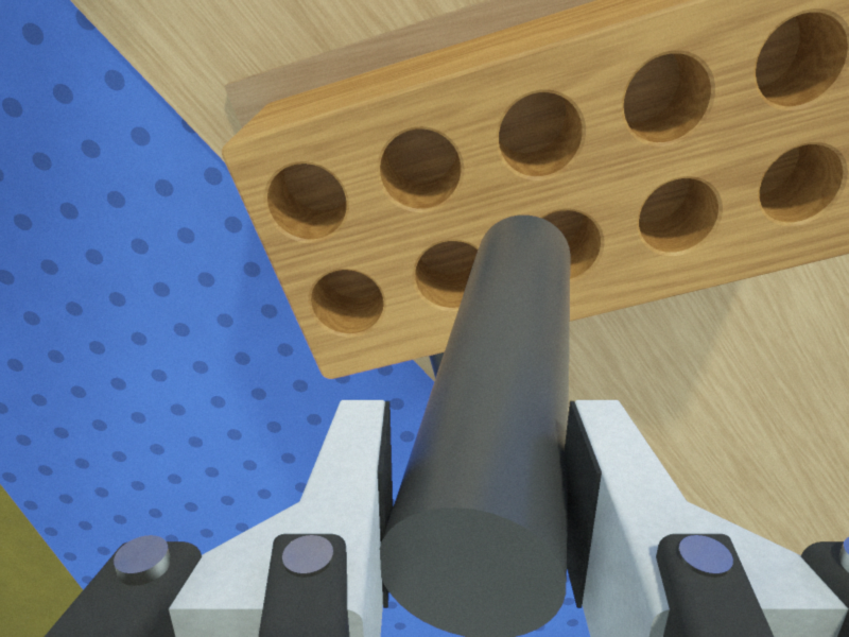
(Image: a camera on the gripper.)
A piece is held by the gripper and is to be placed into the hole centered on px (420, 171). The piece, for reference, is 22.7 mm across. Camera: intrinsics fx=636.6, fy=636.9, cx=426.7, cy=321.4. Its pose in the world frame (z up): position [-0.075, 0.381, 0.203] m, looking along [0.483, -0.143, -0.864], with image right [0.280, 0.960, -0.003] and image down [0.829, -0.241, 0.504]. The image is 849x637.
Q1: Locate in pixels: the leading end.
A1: (523, 258)

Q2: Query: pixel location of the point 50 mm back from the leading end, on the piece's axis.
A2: (504, 369)

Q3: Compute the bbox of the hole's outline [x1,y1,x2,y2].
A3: [379, 130, 460, 209]

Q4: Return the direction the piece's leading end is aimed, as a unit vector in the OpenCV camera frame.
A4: [0.20, -0.48, 0.85]

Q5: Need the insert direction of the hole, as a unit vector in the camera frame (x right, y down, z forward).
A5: [0.00, -0.50, 0.86]

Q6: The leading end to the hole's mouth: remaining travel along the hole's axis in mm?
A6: 32.4 mm

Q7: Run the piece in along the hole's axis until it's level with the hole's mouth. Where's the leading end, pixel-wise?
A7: (509, 212)

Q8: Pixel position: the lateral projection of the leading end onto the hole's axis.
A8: (418, 211)

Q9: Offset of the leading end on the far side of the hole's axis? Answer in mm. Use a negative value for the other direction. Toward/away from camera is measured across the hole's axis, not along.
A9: +16.4

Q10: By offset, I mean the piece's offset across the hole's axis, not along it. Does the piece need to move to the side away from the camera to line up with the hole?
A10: No

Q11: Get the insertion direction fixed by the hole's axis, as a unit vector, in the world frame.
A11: [0.00, 0.00, -1.00]

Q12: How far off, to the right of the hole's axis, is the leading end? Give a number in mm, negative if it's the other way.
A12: +23.3

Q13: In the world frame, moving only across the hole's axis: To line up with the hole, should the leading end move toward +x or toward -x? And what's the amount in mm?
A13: -x, 18.8 mm

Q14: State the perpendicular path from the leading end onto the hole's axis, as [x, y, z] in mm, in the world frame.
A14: [-18.8, -21.3, 0.0]

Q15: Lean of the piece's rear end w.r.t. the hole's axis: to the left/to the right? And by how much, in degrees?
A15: Left, 10.9°

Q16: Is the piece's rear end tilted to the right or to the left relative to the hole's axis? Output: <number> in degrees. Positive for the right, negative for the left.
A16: -10.9

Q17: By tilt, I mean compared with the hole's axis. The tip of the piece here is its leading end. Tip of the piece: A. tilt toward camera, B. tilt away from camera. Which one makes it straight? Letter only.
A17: A

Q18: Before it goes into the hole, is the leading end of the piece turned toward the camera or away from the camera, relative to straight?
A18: away
